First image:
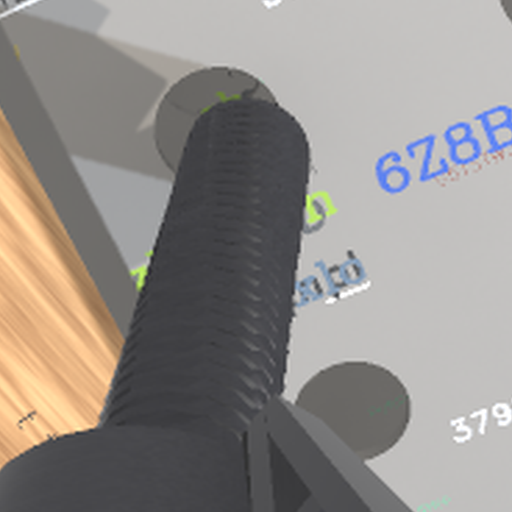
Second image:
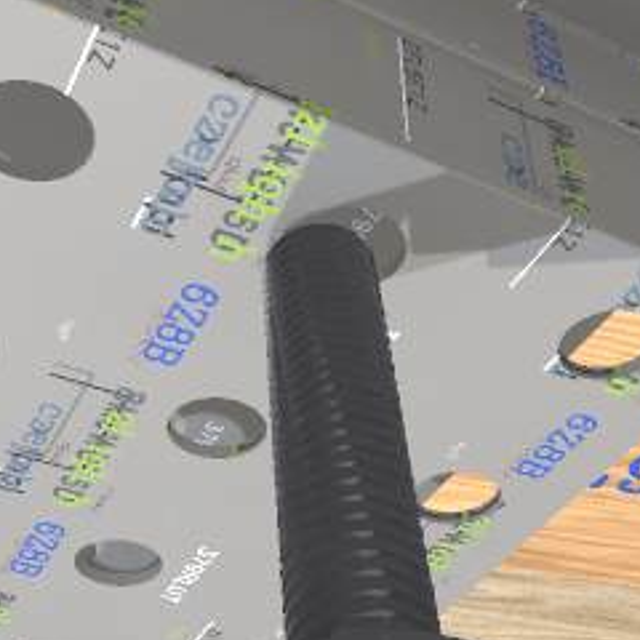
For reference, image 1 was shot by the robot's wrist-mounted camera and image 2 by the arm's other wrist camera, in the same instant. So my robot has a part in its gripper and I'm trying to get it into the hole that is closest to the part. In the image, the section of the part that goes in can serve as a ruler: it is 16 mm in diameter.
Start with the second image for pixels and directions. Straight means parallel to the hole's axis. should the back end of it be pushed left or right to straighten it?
left

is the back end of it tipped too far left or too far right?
right

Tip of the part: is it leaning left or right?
Left.

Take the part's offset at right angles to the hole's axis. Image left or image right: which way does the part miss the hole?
Image left

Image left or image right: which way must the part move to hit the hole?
Image right

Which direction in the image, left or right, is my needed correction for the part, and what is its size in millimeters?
Right, 4 mm

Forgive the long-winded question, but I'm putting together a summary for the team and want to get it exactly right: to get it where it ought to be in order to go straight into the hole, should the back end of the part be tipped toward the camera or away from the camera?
Away
